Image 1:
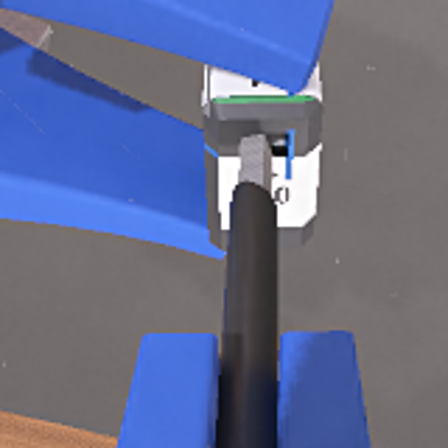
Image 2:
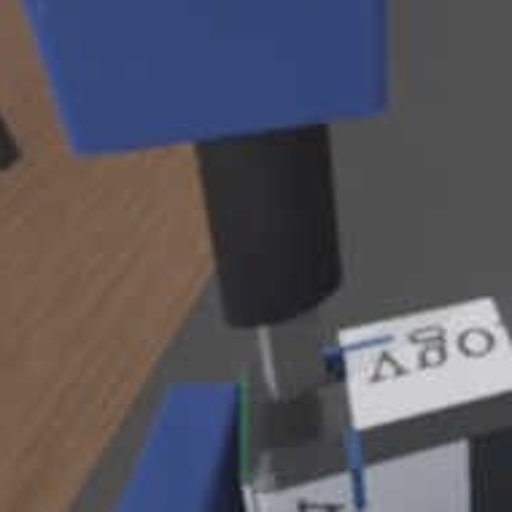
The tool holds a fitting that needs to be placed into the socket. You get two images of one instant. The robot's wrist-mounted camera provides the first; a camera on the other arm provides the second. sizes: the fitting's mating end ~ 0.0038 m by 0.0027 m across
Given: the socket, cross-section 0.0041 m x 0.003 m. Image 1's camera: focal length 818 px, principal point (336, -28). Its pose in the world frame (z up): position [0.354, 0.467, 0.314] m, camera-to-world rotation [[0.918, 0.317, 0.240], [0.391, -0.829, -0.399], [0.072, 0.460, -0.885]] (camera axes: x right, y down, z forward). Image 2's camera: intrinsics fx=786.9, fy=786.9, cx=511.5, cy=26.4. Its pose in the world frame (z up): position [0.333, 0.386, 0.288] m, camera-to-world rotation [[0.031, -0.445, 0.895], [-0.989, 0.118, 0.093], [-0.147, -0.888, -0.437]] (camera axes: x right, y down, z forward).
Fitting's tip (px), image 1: (257, 146)
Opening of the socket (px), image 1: (276, 145)
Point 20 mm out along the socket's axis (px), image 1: (282, 305)
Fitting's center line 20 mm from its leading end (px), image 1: (251, 313)
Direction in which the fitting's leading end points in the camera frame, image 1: [-0.05, -0.60, 0.80]
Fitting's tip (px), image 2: (296, 380)
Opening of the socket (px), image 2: (320, 369)
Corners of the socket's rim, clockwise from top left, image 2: (292, 362), (343, 350), (348, 377), (295, 390)
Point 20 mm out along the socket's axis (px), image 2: (292, 151)
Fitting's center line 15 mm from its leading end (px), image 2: (275, 218)
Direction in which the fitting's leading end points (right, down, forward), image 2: [-0.01, 0.91, 0.41]
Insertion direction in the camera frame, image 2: [0.01, 0.93, 0.37]
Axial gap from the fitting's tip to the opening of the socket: 2 mm
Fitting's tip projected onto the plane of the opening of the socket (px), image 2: (298, 396)
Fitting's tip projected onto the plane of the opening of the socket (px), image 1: (256, 135)
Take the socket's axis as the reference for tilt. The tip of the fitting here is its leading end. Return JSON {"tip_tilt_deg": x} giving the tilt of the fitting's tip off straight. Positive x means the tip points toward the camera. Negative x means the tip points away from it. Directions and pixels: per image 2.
{"tip_tilt_deg": -2}
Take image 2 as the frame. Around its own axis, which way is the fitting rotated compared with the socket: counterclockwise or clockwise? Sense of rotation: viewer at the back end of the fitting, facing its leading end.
Counterclockwise
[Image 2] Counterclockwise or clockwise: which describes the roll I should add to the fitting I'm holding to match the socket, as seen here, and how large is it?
Clockwise, 17°.
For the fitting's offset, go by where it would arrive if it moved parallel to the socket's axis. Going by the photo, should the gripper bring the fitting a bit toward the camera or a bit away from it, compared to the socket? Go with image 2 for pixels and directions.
A bit away from the camera, 2 mm.
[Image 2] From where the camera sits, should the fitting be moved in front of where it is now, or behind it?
behind
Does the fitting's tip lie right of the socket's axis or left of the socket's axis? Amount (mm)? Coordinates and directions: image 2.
2 mm left
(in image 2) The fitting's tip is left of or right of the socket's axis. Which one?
Left
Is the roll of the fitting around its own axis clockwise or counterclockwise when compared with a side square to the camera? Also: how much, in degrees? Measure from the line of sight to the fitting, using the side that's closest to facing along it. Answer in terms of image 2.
15° counterclockwise
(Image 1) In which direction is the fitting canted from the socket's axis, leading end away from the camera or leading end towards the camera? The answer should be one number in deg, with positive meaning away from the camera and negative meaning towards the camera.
0
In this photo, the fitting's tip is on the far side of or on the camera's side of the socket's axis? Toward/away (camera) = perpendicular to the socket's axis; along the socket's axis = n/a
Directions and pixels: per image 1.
Camera's side
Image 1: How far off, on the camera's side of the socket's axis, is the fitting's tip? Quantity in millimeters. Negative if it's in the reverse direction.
2
